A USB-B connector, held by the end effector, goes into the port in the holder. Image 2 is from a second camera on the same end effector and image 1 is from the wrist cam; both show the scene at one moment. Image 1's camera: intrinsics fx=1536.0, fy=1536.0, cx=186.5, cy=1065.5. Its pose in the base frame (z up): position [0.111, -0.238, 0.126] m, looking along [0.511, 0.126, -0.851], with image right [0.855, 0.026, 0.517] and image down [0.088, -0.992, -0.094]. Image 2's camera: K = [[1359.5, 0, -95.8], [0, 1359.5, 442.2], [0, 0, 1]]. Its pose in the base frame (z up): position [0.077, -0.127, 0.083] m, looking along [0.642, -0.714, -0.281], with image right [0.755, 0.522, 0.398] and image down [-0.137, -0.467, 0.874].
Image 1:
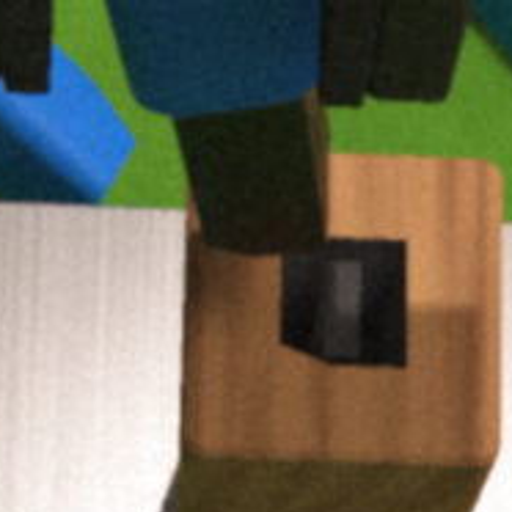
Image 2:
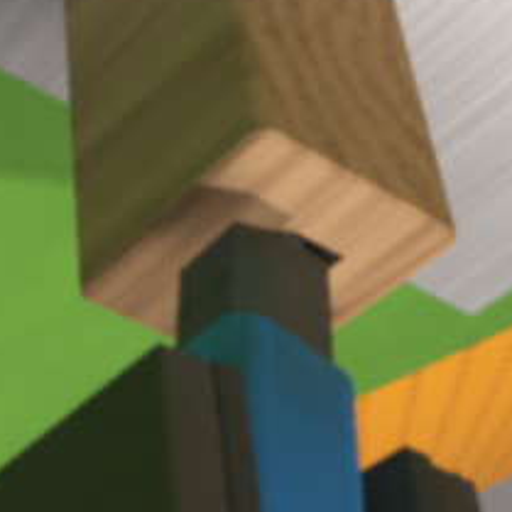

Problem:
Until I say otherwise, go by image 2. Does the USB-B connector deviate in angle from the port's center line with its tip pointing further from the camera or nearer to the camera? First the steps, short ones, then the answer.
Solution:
If it were straight, the USB-B connector would be seen about 50° from end-on
It's seen about 37° from end-on
Its rear end leans 50 - 37 = 13° nearer to the camera, so its tip points further from the camera
Answer: further
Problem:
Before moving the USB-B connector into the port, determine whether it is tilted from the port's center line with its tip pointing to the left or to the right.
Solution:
right
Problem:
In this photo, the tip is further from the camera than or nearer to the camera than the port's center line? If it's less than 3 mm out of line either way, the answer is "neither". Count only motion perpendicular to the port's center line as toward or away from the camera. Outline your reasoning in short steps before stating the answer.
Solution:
Image 2: tip at [247, 271], port at [263, 270]
Image 1: tip at [267, 200], port at [343, 301]
Let g be the gap along the axis, d the offset away from image 2's camera, and s the offset to the right in image 2
s ≈ -1.2 mm
In image 2 it looks -0.1 mm out along the axis: 0.76 g + 0.65 d = -0.1
In image 1 it looks 4.4 mm out along the axis: 0.56 g - 0.43 d + 0.71 s = 4.4
Solving: g = 4.9 mm, d = -5.9 mm
Answer: nearer
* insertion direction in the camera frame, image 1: [-0.02, 0.13, 0.99]
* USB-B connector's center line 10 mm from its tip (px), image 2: [246, 366]
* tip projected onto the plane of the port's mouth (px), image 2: [239, 220]
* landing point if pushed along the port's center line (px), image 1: [261, 253]
